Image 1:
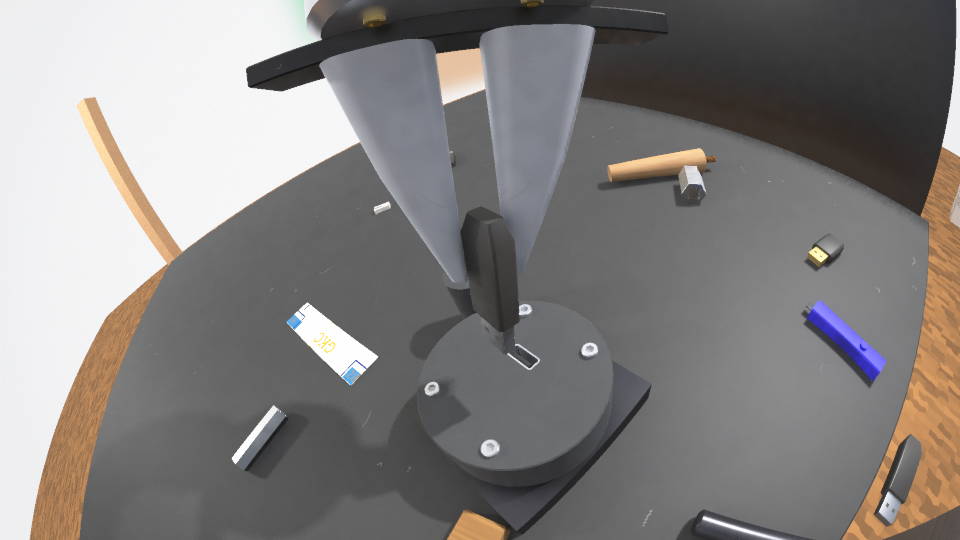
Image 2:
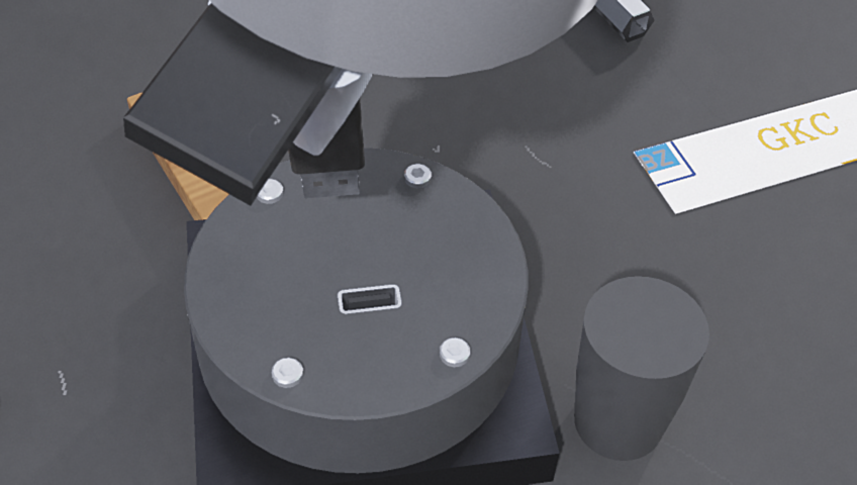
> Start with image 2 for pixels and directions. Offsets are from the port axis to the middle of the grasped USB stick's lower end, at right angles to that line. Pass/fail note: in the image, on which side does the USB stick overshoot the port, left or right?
Left
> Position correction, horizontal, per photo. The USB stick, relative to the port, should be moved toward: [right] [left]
Right
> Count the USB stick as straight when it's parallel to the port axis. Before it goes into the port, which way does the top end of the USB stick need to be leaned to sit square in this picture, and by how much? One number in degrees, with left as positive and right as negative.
-2°
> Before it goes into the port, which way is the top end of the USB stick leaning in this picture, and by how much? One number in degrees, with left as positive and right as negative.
2°
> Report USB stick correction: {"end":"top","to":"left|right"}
{"end":"top","to":"right"}
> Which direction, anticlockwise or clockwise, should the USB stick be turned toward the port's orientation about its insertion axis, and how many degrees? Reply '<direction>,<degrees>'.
anticlockwise,4
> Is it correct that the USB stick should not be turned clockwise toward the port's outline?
Yes
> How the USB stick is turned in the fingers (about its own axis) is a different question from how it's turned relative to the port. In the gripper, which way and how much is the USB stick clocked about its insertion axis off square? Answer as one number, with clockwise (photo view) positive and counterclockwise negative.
-32°
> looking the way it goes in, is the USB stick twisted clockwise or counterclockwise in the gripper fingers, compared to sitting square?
counterclockwise
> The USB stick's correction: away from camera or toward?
Toward the camera.
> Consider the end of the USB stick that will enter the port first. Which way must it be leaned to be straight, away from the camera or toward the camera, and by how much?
Toward the camera, 10°
